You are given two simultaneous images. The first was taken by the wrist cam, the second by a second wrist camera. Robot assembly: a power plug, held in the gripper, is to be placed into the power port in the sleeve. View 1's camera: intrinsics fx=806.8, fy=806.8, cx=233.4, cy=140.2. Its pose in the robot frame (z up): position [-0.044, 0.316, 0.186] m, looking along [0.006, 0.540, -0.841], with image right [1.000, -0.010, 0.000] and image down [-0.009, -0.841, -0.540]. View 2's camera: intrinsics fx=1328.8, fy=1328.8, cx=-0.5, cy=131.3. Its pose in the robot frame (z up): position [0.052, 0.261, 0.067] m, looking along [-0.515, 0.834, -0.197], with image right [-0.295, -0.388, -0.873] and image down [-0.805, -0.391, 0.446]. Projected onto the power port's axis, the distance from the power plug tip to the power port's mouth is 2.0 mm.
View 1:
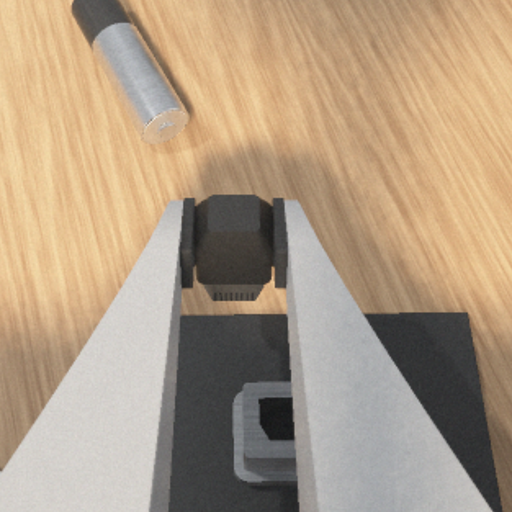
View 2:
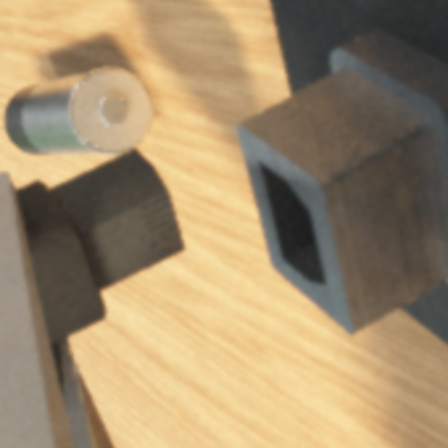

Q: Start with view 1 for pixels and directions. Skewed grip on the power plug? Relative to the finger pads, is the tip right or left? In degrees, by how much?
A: 0 degrees
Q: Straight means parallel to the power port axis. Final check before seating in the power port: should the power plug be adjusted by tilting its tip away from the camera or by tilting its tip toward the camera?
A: It should be adjusted by tilting its tip 4° away from the camera.
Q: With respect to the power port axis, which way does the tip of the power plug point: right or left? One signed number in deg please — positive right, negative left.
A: 1
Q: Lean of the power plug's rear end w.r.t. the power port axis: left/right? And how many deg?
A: left, 1 degree
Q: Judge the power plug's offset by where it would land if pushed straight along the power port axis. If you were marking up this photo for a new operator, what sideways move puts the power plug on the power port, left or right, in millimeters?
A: Right, 14.6 mm
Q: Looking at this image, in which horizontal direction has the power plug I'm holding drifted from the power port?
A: To the left.
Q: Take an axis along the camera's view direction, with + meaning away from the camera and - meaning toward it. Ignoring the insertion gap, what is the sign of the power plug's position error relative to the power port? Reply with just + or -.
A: +
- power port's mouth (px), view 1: [292, 418]
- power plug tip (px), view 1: [234, 284]
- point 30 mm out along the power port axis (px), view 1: [303, 374]
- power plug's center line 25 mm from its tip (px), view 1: [233, 224]
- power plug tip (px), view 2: [163, 204]
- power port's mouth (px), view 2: [294, 229]
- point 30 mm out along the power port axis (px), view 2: [30, 375]
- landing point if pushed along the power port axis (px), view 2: [178, 196]
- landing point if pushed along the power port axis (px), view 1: [234, 287]
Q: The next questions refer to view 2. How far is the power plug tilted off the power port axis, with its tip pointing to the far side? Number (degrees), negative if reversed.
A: -3
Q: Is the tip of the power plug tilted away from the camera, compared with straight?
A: No
